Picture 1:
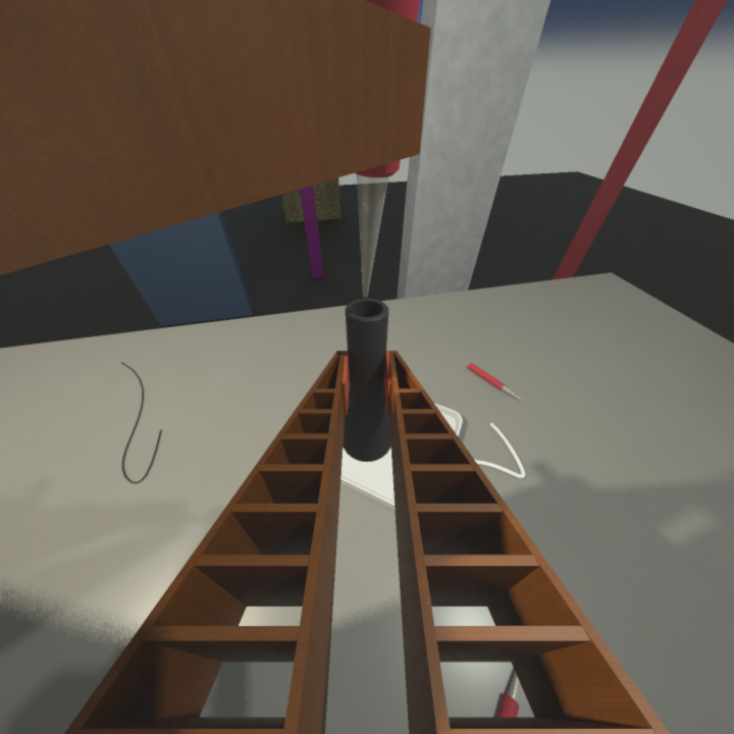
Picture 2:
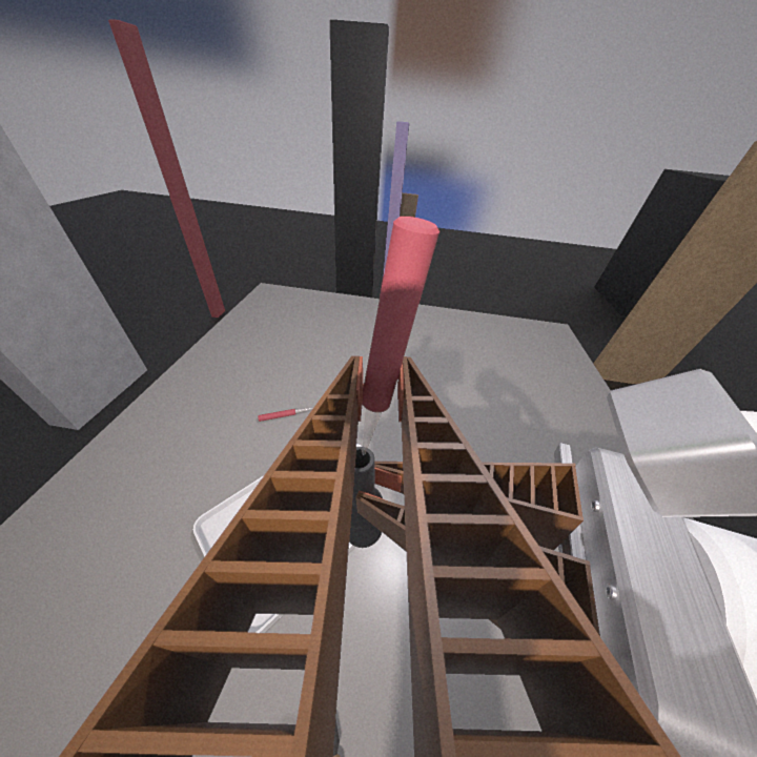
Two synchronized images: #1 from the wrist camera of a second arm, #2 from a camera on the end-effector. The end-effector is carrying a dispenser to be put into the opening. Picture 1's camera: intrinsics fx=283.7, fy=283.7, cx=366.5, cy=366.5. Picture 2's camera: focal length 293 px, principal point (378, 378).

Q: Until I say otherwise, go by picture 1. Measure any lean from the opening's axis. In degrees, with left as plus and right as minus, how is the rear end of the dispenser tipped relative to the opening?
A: -3°
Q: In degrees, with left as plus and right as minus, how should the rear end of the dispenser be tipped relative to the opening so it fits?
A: +3°
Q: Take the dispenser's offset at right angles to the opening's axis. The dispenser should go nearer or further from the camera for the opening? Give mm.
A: Further, 3 mm.
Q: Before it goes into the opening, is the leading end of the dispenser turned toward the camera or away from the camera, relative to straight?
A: away
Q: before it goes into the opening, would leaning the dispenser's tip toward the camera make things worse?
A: no
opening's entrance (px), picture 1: (366, 308)
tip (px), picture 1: (365, 295)
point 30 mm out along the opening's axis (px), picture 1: (366, 213)
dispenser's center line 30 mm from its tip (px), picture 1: (371, 194)
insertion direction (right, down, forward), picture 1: [0.00, 0.75, 0.66]
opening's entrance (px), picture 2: (359, 458)
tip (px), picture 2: (363, 453)
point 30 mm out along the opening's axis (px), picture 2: (356, 418)
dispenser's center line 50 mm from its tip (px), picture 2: (381, 374)
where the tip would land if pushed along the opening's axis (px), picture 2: (363, 461)
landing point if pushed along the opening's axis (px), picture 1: (365, 312)
